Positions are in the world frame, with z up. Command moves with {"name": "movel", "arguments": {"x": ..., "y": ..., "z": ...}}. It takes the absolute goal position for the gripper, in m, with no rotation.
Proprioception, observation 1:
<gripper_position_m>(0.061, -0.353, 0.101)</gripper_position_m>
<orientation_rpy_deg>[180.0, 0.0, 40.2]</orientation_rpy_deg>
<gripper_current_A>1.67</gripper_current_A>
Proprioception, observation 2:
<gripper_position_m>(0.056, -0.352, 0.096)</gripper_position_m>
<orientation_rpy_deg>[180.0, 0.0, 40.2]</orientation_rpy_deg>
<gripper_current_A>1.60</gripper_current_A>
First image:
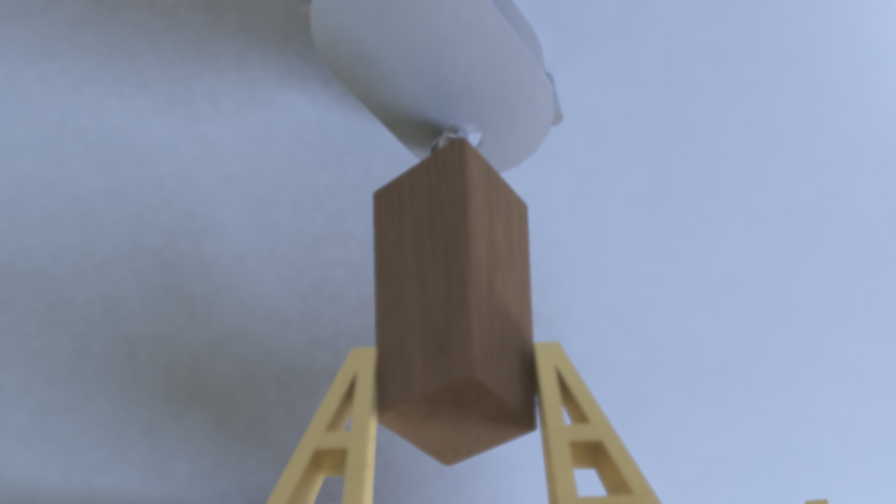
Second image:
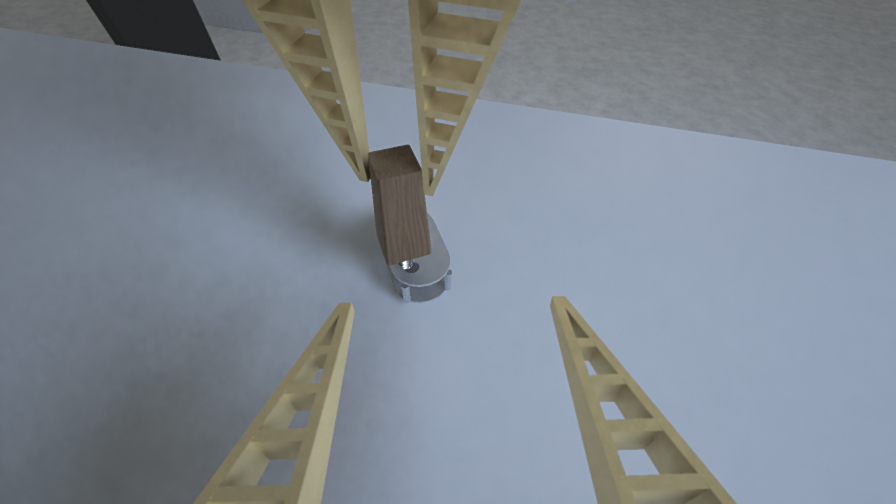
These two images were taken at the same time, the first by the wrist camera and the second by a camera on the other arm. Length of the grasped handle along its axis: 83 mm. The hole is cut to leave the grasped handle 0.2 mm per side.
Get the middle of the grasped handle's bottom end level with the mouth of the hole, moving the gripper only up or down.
{"name": "movel", "arguments": {"x": 0.056, "y": -0.352, "z": 0.093}}
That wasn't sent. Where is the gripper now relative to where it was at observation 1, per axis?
(-0.005, 0.001, -0.005)
